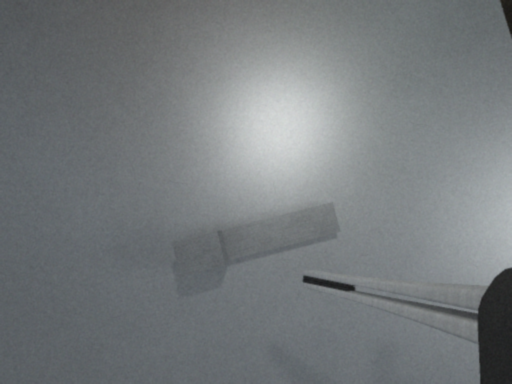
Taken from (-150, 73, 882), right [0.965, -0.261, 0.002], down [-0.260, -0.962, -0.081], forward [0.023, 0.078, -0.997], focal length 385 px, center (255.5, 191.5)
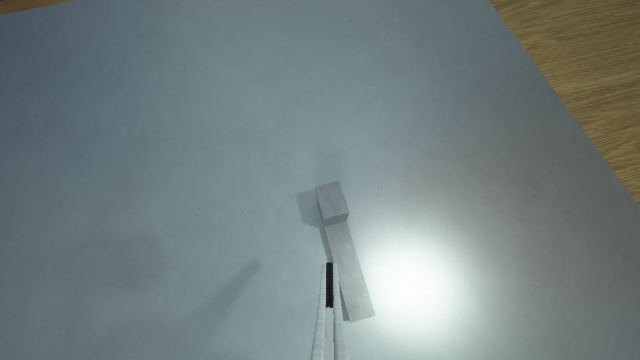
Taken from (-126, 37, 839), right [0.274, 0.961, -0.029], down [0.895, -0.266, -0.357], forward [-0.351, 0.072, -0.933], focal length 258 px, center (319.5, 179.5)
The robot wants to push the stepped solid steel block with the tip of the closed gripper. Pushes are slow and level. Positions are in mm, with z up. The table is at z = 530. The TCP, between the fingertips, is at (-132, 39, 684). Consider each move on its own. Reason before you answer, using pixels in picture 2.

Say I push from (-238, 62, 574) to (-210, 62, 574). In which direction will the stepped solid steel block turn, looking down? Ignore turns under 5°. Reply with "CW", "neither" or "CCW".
Center of mass: (338, 233)
Path: (321, 169) to (328, 191)
The line of the push goes through the center of mass.
That leaves almost no lever to turn it.
Answer: neither

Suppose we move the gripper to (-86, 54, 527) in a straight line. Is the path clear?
Path of the gripper's tip: (329, 266) to (354, 313)
Height above the table: 154 mm to -3 mm
After 144 mm, a finger hits the stepped solid steel block at (350, 311).
Answer: No.

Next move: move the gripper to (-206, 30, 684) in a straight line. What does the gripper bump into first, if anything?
Path of the gripper's tip: (329, 266) to (285, 158)
Height above the table: 154 mm to 154 mm
Nothing is in the way.
Answer: Nothing

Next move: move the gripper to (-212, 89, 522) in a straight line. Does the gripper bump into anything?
Path of the gripper's tip: (329, 266) to (348, 197)
Height above the table: 154 mm to -8 mm
After 113 mm, a finger hits the stepped solid steel block at (340, 214).
Answer: Yes
